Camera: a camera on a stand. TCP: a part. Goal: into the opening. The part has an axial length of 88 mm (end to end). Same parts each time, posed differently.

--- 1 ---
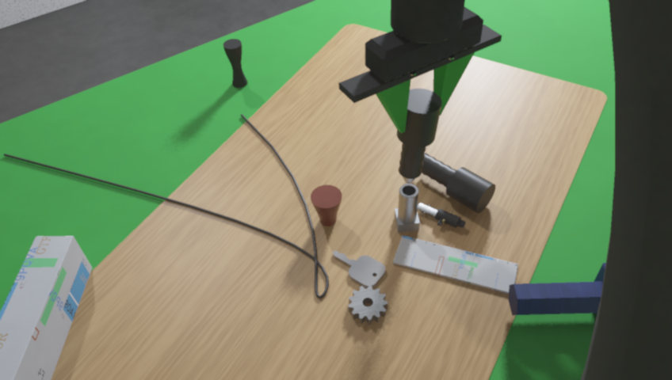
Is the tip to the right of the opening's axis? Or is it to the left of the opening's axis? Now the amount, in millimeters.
left, 1.2 mm
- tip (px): (408, 180)
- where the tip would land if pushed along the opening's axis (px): (407, 188)
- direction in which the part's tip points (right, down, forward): [-0.02, 0.69, 0.72]

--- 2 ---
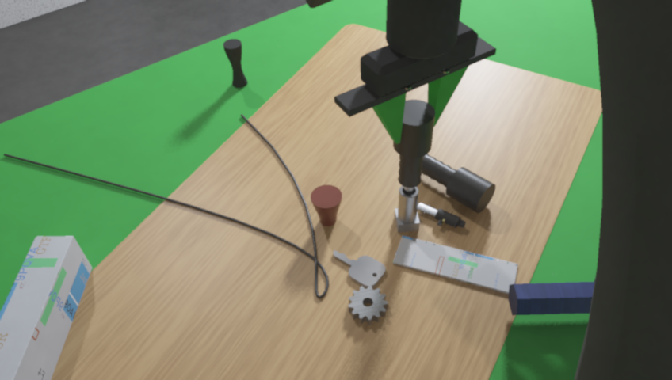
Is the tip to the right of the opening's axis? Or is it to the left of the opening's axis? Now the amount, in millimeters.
left, 0.2 mm
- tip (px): (408, 189)
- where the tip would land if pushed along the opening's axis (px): (408, 190)
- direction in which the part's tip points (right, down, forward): [0.04, 0.68, 0.73]

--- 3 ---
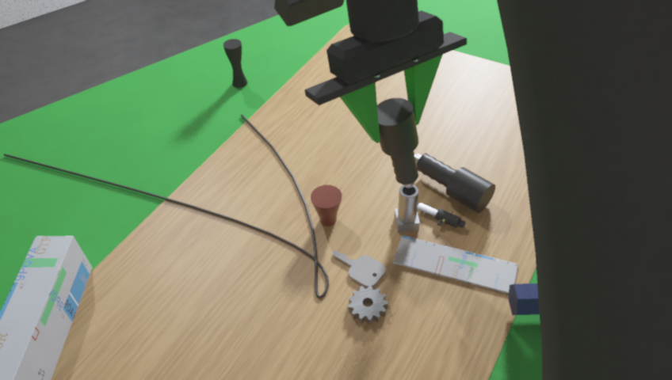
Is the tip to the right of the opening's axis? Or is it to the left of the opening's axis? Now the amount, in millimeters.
left, 0.3 mm
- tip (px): (409, 185)
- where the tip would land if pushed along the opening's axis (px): (408, 190)
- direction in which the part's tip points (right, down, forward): [0.24, 0.65, 0.73]

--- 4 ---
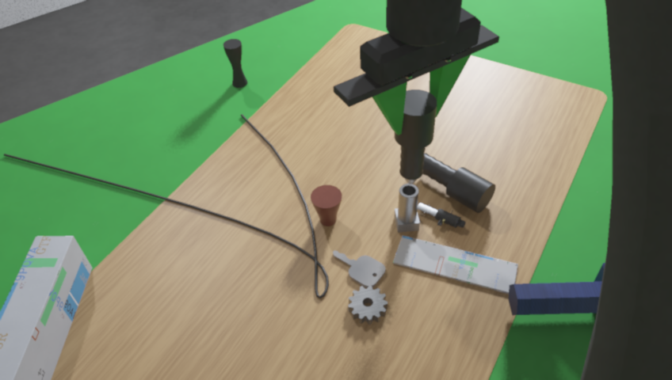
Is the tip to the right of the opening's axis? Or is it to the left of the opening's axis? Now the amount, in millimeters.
right, 0.8 mm
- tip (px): (410, 181)
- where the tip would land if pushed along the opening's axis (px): (409, 192)
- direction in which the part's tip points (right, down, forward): [0.05, 0.68, 0.73]

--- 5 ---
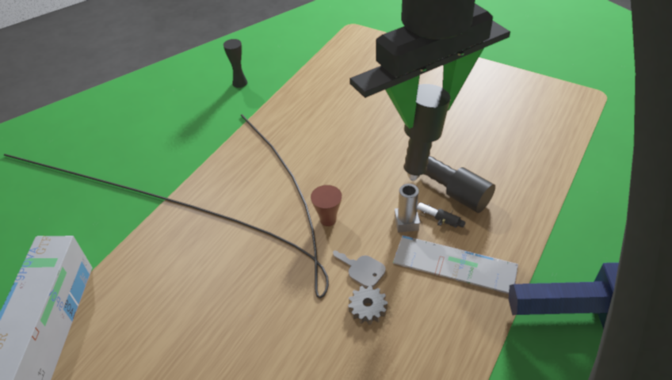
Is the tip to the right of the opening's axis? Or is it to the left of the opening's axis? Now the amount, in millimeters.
right, 2.5 mm
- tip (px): (412, 178)
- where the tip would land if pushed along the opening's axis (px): (412, 187)
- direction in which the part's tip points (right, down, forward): [-0.06, 0.73, 0.68]

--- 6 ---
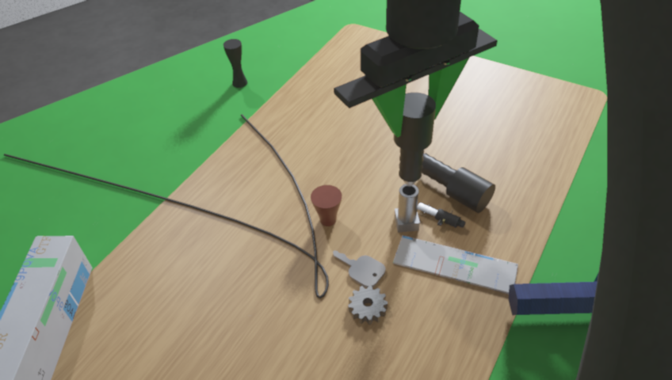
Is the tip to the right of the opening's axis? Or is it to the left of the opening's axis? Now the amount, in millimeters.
0.0 mm
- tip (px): (409, 183)
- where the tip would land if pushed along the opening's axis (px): (408, 190)
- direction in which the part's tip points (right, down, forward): [0.04, 0.69, 0.72]

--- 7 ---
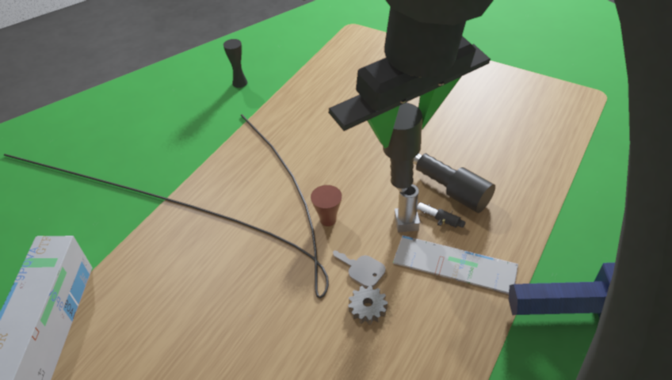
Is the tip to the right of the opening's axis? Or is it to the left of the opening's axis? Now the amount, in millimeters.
left, 6.2 mm
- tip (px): (402, 189)
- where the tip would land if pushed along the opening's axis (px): (401, 190)
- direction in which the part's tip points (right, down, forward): [0.09, 0.65, 0.75]

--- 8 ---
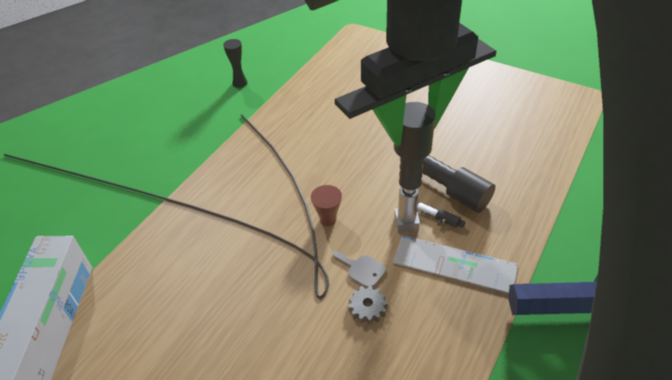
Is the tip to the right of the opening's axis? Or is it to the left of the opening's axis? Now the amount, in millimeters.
right, 0.4 mm
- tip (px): (409, 191)
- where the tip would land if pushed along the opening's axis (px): (409, 192)
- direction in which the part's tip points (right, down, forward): [0.04, 0.69, 0.72]
